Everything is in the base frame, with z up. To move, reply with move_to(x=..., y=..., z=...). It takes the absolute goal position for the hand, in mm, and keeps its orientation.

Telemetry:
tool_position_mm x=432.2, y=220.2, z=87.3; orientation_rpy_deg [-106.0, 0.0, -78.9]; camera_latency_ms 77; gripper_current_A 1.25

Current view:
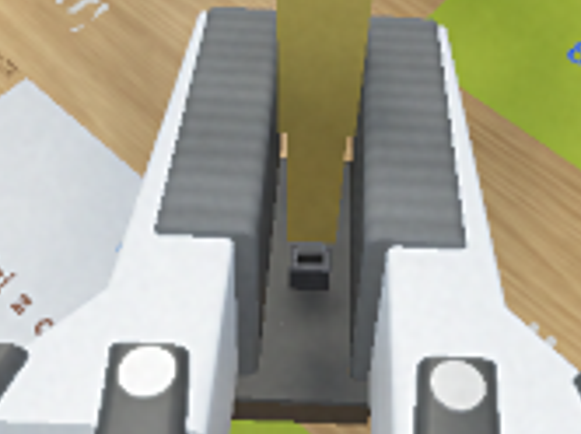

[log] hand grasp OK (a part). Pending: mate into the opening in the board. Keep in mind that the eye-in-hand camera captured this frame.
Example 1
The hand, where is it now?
x=432.2, y=220.2, z=87.3
